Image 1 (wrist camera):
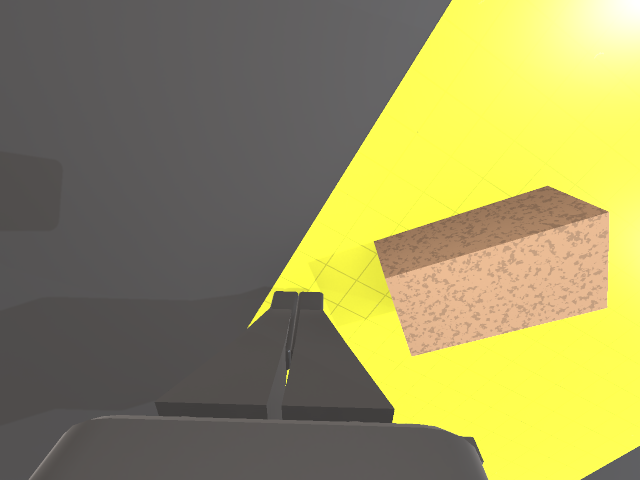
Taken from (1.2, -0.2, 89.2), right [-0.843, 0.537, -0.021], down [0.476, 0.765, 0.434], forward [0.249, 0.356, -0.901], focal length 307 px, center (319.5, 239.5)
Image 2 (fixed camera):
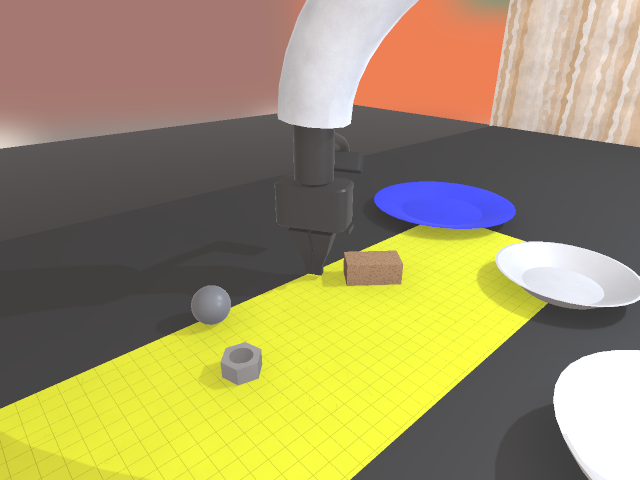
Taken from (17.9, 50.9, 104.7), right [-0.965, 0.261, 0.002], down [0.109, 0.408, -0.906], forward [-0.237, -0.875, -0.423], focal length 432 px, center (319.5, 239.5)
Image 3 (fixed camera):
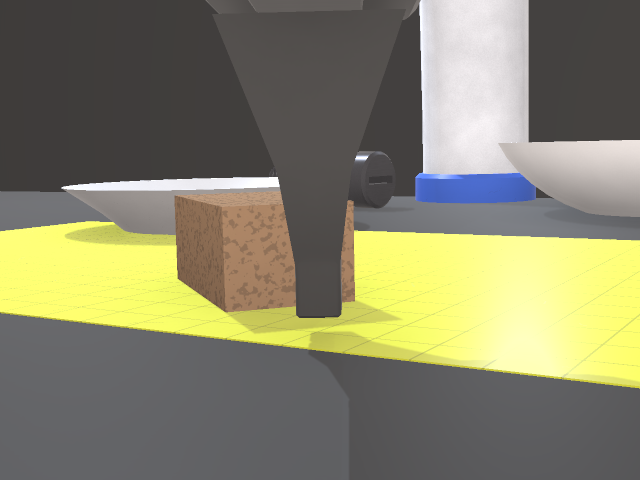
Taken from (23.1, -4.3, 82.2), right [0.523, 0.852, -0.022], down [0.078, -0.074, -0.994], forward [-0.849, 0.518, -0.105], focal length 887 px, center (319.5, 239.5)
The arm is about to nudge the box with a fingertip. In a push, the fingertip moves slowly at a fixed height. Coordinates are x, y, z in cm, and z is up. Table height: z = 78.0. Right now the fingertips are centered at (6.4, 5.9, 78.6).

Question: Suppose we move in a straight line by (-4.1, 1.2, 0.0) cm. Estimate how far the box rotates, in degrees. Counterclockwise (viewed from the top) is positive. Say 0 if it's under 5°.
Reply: 0

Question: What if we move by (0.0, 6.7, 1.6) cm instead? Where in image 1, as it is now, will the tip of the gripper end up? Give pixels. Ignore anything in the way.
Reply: (378, 424)

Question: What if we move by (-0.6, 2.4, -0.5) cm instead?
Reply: (338, 324)

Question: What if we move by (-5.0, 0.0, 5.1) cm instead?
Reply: (460, 341)

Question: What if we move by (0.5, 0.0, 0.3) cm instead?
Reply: (289, 309)
